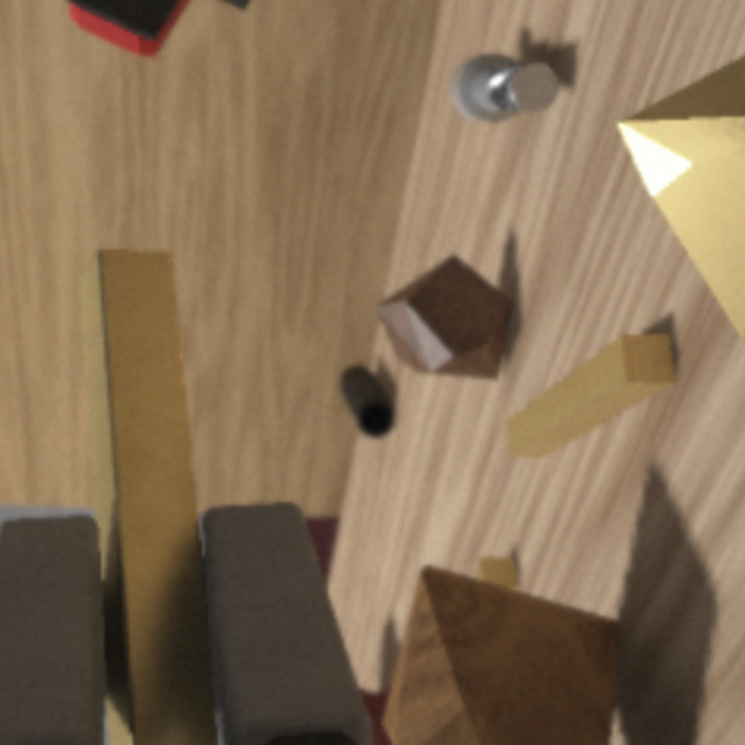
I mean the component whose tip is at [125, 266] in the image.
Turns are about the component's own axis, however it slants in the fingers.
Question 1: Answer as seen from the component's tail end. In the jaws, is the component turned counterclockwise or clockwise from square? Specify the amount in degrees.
clockwise, 17°
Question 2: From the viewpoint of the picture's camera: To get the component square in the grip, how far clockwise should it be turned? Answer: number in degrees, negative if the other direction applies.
-17
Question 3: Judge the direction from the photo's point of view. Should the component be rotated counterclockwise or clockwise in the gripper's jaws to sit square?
counterclockwise
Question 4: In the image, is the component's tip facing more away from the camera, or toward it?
away
